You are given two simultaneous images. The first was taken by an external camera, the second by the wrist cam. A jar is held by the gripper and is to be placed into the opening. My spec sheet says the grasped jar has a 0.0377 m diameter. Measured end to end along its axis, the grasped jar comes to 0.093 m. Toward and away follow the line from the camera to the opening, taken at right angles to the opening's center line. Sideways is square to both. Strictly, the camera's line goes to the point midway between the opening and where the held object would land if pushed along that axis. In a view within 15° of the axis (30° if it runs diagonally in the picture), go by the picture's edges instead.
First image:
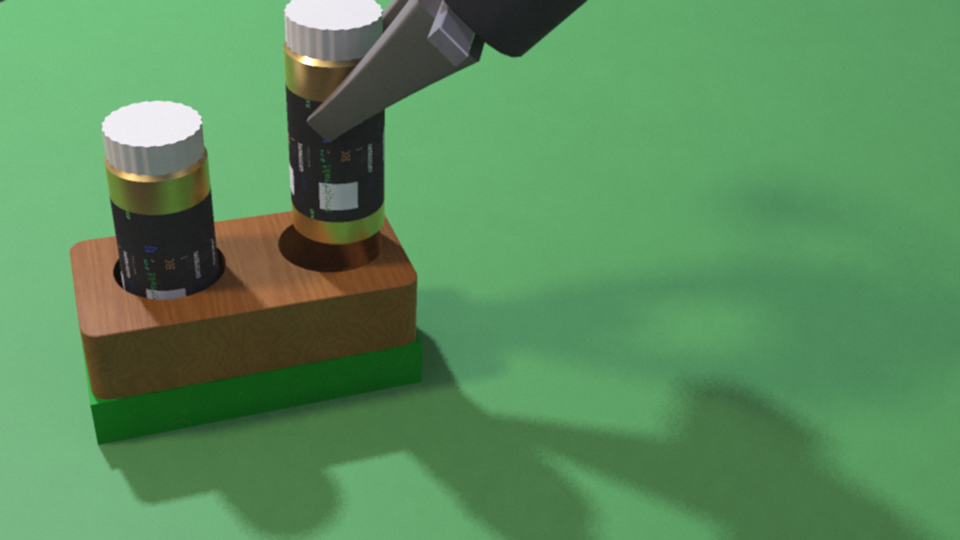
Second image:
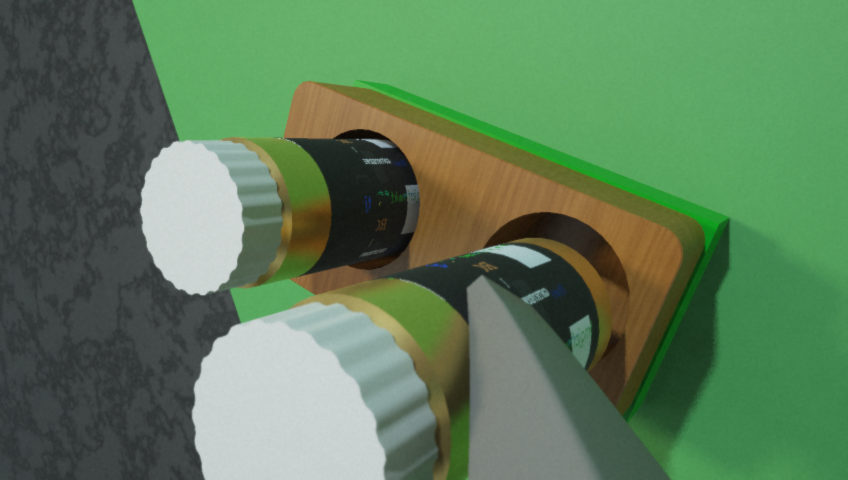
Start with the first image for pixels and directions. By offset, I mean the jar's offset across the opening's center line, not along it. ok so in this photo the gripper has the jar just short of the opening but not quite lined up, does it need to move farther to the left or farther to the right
farther to the left
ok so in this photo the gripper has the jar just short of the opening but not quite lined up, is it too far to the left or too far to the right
too far to the right
